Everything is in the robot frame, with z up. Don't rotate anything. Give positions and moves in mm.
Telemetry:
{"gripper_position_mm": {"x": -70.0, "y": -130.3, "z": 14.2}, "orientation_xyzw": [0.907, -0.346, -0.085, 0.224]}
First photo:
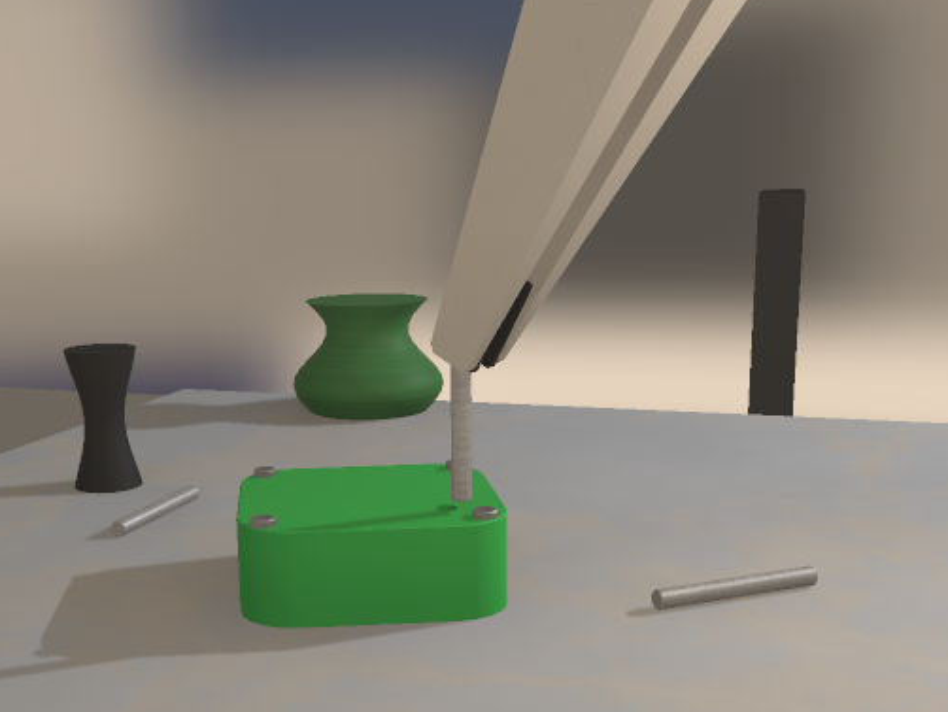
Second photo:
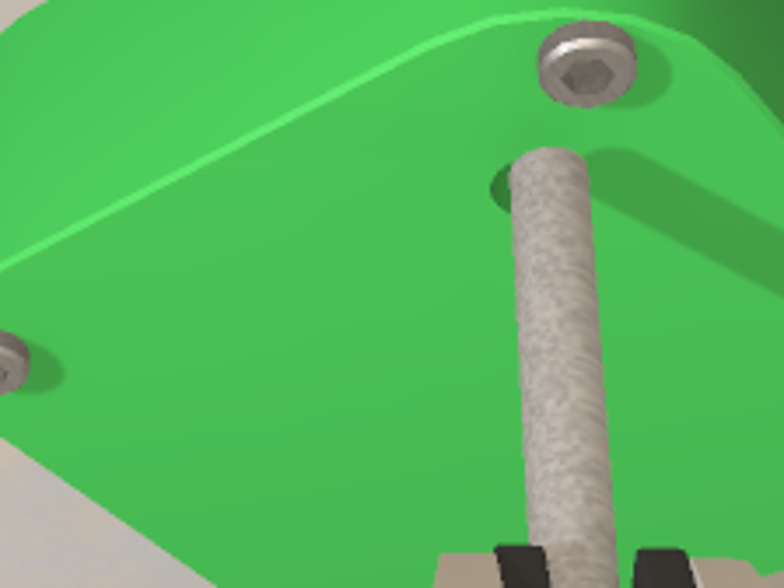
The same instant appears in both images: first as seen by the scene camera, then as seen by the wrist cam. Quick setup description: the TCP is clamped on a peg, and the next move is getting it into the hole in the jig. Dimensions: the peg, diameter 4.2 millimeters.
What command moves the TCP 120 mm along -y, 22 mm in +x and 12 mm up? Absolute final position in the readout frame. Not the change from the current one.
{"x": -48.0, "y": -250.3, "z": 26.2}
